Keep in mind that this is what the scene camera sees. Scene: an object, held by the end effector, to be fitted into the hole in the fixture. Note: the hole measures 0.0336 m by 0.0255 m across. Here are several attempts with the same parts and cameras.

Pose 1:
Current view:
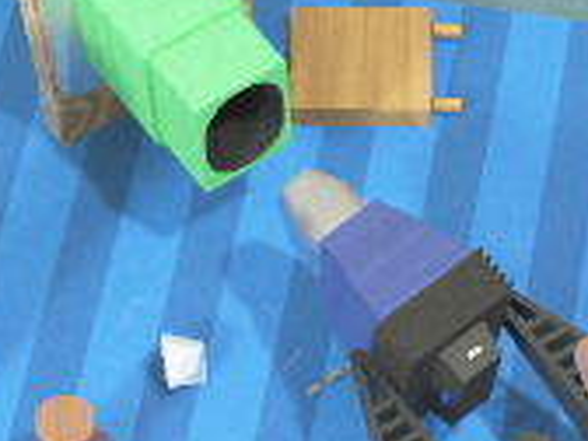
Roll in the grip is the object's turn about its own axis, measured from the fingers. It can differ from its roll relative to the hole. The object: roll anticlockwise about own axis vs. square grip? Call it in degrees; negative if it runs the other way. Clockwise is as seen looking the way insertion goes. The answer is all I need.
-1

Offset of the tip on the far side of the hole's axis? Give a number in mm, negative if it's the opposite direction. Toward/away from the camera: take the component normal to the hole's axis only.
5.7
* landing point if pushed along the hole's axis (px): [251, 136]

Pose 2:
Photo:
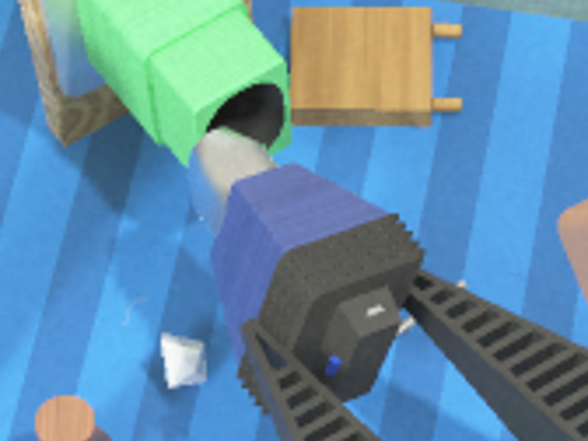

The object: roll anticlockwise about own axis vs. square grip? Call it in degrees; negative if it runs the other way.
-8

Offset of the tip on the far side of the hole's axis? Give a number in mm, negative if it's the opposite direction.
-18.4
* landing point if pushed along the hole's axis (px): [190, 129]

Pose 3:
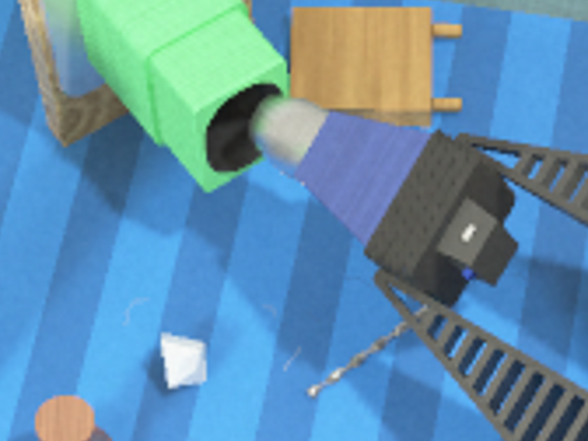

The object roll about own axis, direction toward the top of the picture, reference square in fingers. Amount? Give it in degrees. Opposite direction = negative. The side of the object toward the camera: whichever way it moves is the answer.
0

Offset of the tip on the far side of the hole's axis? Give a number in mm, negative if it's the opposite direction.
-1.3
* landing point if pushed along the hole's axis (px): [259, 112]

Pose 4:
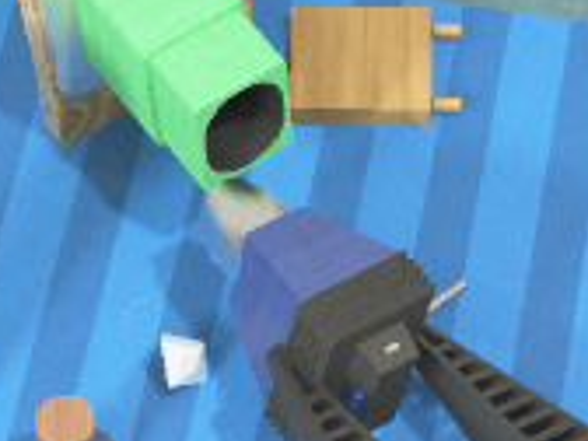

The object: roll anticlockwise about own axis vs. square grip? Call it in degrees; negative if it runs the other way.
12

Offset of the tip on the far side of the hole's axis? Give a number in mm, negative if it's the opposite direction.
7.5
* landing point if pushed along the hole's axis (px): [203, 181]
